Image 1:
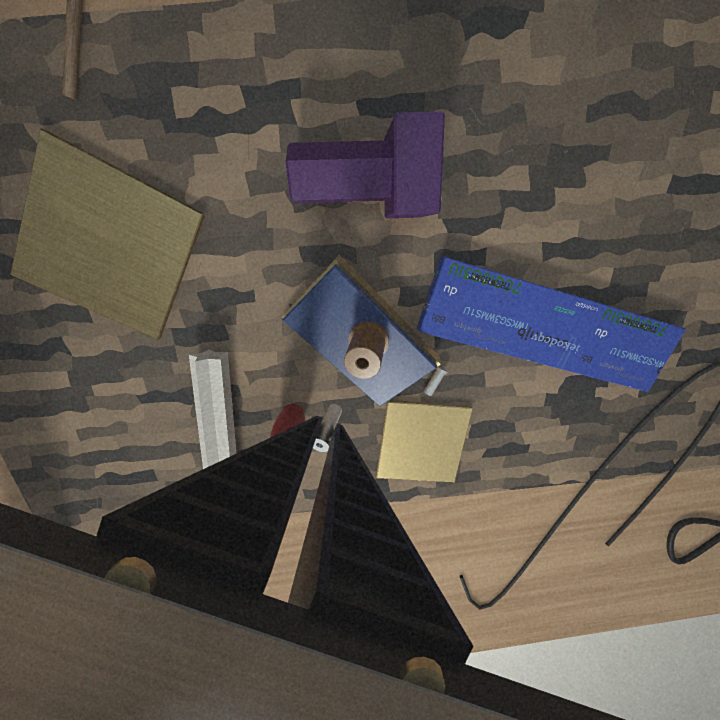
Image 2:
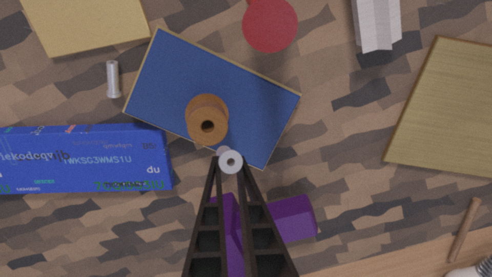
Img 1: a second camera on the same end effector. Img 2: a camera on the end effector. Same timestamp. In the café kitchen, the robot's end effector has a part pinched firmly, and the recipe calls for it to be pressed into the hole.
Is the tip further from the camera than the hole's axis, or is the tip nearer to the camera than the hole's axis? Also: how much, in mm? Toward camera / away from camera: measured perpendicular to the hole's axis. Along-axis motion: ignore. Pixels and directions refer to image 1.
0 mm
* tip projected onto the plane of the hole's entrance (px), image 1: (352, 359)
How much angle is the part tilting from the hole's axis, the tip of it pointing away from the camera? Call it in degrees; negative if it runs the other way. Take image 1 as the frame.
-9
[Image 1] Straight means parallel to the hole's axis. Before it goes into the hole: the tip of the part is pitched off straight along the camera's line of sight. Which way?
Toward the lens
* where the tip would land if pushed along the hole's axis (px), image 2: (219, 126)
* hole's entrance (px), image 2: (207, 127)
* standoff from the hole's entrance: 41 mm
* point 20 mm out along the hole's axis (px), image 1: (355, 385)
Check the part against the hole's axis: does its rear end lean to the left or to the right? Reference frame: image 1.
left
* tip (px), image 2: (223, 153)
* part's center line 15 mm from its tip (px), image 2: (229, 159)
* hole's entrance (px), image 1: (362, 363)
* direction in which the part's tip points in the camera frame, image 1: [0.27, -0.62, 0.73]
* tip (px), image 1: (335, 408)
